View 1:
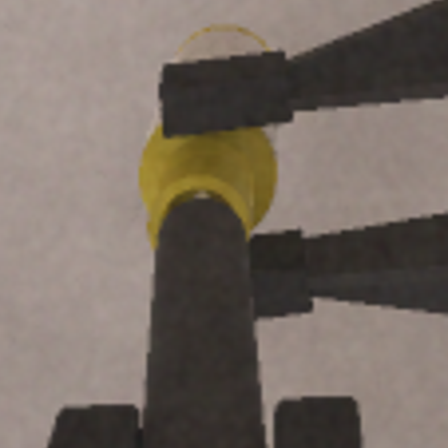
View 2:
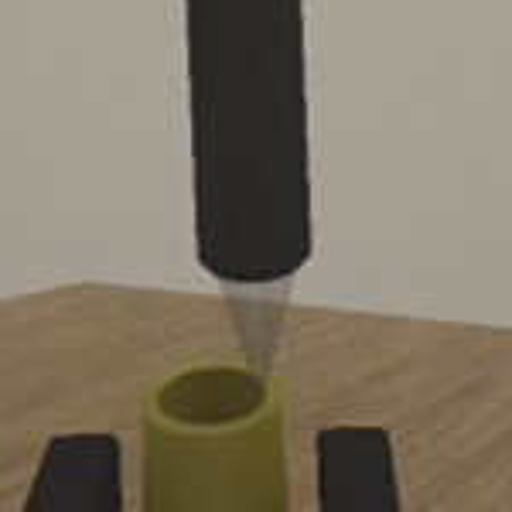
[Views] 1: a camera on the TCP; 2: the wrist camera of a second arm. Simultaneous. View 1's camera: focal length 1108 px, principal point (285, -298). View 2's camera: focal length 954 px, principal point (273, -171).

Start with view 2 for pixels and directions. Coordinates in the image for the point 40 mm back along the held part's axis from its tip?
(246, 67)
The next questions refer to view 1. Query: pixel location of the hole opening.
(199, 227)
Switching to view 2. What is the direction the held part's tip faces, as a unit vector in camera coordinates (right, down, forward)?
[0.04, 1.00, 0.02]
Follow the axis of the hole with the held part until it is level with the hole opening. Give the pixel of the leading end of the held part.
(260, 398)
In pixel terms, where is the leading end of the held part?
(259, 379)
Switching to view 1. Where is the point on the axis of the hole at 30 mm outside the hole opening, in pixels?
(183, 321)
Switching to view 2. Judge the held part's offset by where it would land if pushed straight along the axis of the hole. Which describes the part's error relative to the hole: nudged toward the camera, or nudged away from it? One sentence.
It's nudged toward the camera.
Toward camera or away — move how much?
1.7 mm away from the camera.
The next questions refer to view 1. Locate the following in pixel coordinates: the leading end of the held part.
(201, 197)
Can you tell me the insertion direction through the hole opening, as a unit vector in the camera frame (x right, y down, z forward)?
[0.00, 0.00, 1.00]
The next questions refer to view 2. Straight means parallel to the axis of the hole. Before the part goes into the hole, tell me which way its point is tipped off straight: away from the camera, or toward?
Away
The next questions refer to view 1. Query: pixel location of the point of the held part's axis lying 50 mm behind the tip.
(202, 366)
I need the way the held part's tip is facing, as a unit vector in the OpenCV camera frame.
[-0.08, 0.00, 1.00]
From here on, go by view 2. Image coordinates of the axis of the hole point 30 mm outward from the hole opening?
(205, 156)
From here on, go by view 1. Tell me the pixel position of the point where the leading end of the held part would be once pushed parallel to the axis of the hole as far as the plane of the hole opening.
(202, 192)
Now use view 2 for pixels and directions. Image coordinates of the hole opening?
(212, 394)
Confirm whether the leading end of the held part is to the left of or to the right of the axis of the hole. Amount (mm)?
right, 6.1 mm
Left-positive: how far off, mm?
-6.1 mm
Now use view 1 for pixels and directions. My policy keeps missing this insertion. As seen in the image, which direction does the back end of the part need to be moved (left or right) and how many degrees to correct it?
Left, 5 degrees
